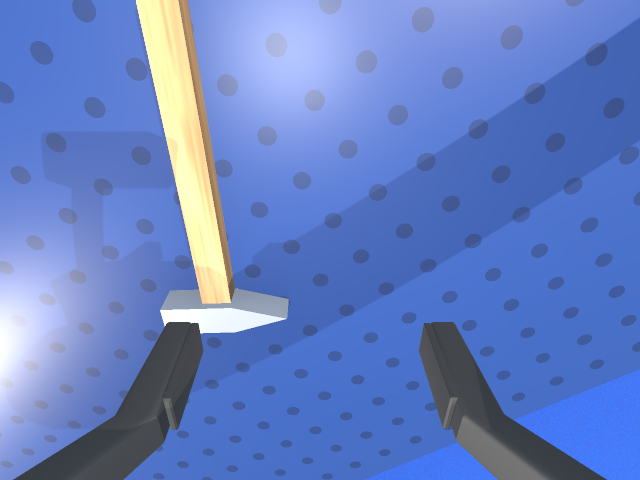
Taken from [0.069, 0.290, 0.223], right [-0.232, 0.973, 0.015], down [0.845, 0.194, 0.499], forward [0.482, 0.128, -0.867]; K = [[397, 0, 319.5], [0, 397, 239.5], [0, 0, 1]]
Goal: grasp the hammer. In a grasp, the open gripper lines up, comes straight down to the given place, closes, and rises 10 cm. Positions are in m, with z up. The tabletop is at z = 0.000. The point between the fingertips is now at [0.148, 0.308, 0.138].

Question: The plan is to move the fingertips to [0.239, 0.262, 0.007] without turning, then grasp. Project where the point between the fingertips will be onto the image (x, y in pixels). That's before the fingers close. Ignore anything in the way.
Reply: [215, 285]

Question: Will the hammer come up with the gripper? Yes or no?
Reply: Yes

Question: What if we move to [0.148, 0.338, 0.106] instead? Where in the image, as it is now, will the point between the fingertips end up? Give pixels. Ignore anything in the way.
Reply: [392, 287]

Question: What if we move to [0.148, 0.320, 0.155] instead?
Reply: [357, 393]

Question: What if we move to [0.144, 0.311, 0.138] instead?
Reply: [323, 328]

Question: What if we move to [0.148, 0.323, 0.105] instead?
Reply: [353, 280]

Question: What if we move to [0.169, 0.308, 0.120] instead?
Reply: [298, 343]

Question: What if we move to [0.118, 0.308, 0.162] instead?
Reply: [344, 314]

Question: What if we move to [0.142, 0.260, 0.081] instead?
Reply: [196, 200]
